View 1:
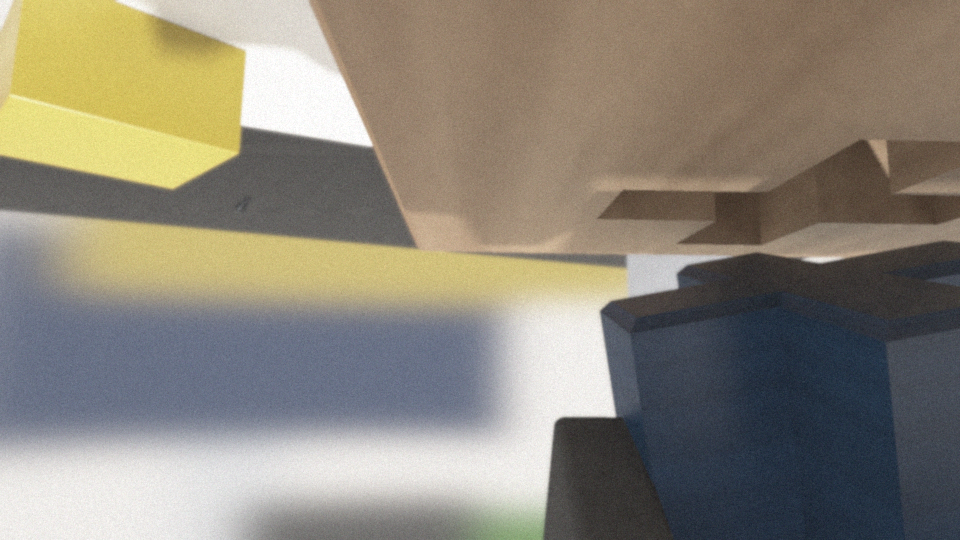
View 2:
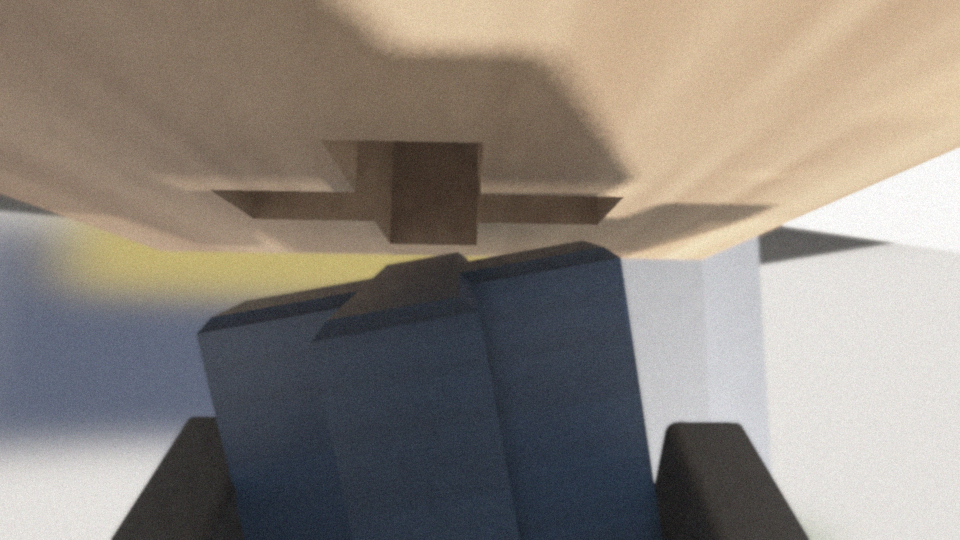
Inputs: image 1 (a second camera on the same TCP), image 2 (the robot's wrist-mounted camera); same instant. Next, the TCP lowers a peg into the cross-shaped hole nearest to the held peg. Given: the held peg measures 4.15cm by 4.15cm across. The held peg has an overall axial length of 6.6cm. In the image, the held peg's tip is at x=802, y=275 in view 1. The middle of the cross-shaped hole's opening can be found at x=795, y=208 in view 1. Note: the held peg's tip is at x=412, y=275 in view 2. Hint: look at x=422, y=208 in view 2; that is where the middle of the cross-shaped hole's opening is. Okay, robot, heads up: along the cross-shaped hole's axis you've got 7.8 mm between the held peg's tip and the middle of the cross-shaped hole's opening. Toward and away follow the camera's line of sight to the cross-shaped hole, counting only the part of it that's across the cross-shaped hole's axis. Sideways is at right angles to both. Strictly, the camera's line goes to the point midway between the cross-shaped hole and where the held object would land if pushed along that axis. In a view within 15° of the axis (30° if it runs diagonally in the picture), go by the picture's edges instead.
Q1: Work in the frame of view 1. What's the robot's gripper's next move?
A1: Tilt the peg's tail end 2° left and 19° closer to the camera, pivoting on its tip. Shift the peg 2.0 mm farther from the camera. Then guide it straight in.
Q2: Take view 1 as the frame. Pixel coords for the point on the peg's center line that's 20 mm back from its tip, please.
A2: x=822, y=452
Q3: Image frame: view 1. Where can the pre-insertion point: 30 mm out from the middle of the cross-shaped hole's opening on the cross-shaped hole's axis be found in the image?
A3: x=814, y=489
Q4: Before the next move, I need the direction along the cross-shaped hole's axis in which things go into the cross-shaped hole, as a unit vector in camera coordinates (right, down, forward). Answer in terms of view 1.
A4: [0.01, -0.99, 0.15]
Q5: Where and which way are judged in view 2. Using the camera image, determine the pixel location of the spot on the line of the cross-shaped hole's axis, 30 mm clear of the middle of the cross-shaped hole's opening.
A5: x=415, y=489
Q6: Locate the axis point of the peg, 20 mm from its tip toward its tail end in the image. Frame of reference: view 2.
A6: x=445, y=452
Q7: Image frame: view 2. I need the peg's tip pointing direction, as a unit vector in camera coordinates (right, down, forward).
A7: [-0.17, -0.98, -0.12]
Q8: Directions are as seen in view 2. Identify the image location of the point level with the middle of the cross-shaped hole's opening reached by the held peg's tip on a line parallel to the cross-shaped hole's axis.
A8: x=414, y=204
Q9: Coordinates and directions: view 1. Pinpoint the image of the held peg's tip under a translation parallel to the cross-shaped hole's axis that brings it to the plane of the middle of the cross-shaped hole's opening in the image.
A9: x=797, y=204
